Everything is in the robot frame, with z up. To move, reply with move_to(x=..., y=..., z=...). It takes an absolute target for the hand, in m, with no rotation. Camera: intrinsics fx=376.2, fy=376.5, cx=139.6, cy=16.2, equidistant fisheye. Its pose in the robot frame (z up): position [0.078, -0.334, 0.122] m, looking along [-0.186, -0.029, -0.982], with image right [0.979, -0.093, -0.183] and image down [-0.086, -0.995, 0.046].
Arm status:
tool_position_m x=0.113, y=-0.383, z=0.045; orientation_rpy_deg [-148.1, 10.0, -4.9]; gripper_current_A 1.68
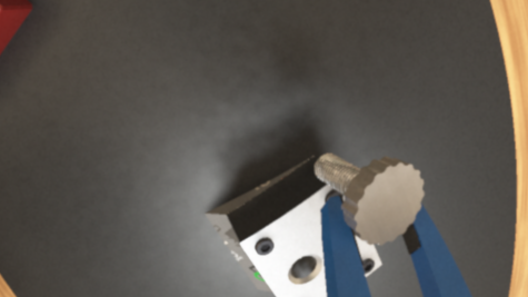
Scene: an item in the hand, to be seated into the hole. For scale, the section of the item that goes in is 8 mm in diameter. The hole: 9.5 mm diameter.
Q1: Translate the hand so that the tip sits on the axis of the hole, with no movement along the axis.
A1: move_to(x=0.110, y=-0.421, z=0.049)
